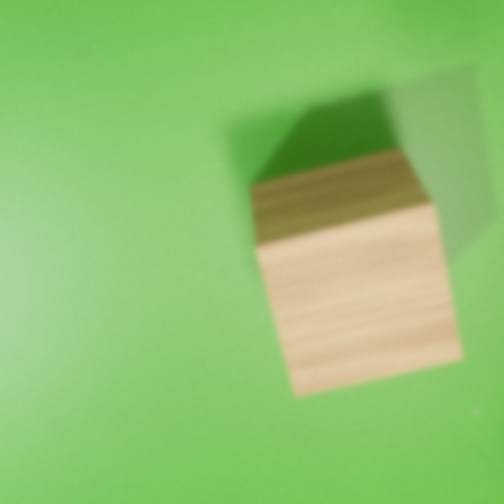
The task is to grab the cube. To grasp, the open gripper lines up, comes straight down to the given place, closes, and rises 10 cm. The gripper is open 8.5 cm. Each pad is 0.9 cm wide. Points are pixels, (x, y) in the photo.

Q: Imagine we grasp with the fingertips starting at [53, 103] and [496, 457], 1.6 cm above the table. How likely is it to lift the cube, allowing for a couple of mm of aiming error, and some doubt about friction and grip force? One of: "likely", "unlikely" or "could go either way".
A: could go either way
